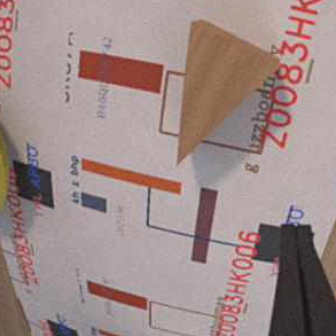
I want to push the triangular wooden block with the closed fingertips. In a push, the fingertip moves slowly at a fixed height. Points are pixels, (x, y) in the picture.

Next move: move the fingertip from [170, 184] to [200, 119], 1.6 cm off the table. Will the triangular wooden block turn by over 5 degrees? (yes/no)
no
